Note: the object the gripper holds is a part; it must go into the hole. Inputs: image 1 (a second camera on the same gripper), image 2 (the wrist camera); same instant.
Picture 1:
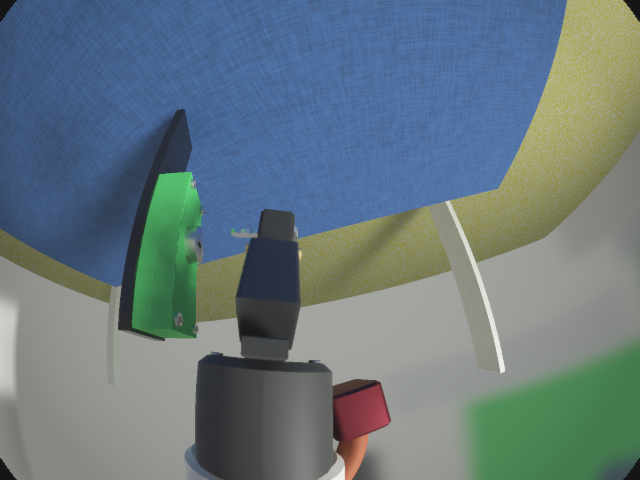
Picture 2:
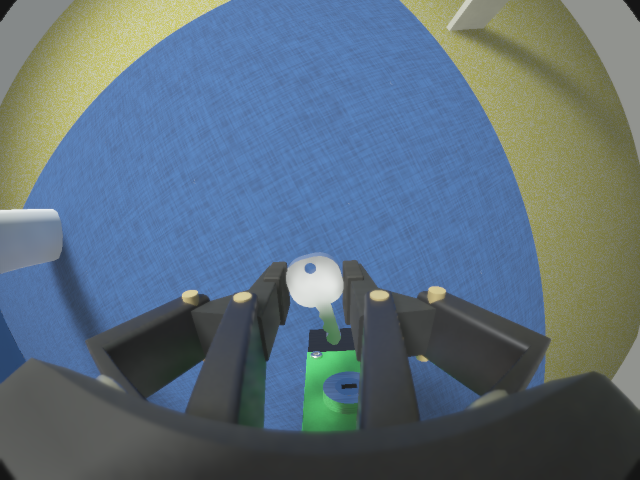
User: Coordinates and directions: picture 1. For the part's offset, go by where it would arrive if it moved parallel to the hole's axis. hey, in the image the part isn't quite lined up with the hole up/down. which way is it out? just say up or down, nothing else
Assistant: up
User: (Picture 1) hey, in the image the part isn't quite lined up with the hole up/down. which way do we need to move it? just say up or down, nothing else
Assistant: down
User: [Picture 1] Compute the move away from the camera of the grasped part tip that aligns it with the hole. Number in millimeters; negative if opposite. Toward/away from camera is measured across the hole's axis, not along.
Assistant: 2.8
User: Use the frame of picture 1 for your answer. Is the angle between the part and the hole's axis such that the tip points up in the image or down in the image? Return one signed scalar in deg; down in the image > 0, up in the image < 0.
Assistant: -3
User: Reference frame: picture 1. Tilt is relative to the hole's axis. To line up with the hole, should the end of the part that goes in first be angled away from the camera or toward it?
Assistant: toward
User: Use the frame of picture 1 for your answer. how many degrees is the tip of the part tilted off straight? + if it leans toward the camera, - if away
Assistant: -18°
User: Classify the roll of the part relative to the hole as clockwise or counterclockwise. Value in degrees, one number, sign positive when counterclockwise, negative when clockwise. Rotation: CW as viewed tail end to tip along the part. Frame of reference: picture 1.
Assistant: -2
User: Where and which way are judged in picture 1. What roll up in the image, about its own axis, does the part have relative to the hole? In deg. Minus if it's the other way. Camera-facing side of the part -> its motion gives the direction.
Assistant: 2
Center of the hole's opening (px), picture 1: (199,244)
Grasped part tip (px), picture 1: (231,232)
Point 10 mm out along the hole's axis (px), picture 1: (215,244)
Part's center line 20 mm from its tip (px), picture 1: (263,233)
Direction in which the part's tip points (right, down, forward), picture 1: [-1.00, -0.02, 0.05]
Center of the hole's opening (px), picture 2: (349,386)
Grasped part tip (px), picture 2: (335,342)
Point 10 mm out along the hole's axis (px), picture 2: (349,368)
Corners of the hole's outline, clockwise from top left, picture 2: (341,384), (356,383), (357,387), (341,389)
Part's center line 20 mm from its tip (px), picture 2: (322,303)
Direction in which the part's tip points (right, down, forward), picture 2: [0.27, 0.92, 0.28]
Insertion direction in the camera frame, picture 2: [0.03, 1.00, 0.09]
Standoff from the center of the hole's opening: 20.7 mm
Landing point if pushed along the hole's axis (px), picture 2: (335,381)
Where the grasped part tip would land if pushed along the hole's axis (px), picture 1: (197,233)
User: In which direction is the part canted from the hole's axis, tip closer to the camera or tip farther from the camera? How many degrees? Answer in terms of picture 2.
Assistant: 13° farther
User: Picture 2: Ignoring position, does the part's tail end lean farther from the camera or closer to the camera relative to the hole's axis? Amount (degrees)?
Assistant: 13° closer
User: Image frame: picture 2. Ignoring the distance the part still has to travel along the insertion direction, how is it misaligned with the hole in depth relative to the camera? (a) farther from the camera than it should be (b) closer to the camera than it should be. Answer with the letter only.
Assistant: a
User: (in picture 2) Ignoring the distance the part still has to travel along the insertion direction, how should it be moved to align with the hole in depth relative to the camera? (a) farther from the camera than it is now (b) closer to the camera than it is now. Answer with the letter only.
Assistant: b
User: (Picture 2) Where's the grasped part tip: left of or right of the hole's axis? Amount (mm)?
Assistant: 6.1 mm left
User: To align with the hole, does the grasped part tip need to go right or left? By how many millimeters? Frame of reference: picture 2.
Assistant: 6.1 mm right
